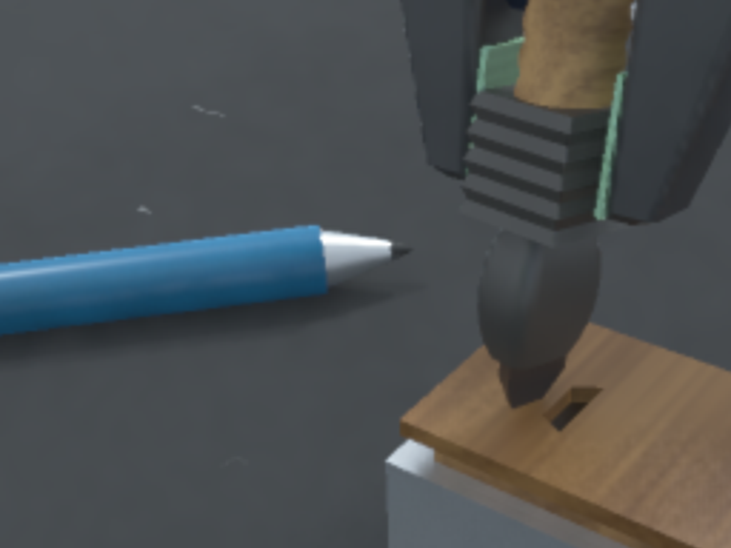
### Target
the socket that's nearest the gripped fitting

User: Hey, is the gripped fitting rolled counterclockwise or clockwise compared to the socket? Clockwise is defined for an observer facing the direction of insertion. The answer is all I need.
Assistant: Clockwise
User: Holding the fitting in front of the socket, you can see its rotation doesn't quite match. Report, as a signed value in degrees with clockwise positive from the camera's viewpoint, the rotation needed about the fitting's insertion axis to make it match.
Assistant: -11.3 degrees
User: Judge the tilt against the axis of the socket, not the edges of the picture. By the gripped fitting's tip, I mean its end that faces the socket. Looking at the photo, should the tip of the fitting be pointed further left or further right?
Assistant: It should be pointed further right.
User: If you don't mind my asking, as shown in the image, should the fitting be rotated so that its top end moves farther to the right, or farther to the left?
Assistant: Its top end should move 4.7° farther to the left.
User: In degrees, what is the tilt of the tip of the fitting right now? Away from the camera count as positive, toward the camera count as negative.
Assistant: -13.0°
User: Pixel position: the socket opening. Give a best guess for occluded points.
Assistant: (569, 405)
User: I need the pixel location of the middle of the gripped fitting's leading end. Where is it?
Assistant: (522, 401)
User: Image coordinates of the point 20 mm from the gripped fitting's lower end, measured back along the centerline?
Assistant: (545, 243)
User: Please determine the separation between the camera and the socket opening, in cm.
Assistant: 16.6 cm
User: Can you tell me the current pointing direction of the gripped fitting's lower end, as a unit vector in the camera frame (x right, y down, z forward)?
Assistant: [-0.04, 0.90, 0.44]
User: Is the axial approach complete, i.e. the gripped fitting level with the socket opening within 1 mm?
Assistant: Yes
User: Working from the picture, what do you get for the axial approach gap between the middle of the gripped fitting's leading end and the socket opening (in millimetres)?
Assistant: 1
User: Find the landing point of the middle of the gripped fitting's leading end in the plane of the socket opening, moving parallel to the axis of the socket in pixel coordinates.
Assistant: (522, 405)
